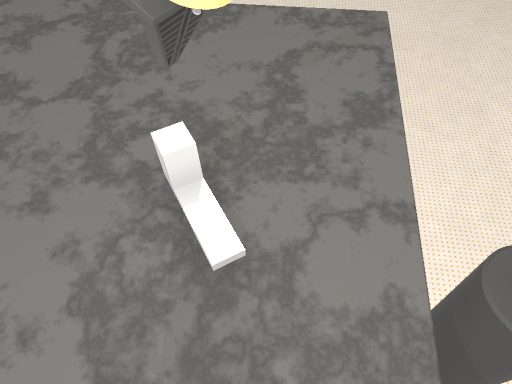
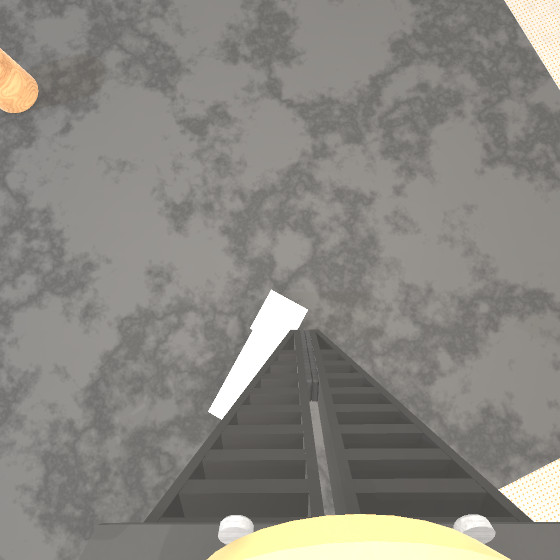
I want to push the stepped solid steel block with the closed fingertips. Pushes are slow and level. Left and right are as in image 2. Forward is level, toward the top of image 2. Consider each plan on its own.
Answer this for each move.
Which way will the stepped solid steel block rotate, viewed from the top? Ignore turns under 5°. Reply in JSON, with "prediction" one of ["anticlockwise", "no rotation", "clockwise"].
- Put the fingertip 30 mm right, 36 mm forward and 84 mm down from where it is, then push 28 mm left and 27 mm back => {"prediction": "no rotation"}
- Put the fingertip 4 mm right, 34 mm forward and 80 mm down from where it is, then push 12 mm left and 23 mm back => {"prediction": "no rotation"}
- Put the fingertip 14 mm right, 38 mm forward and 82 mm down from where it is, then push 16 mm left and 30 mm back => {"prediction": "no rotation"}
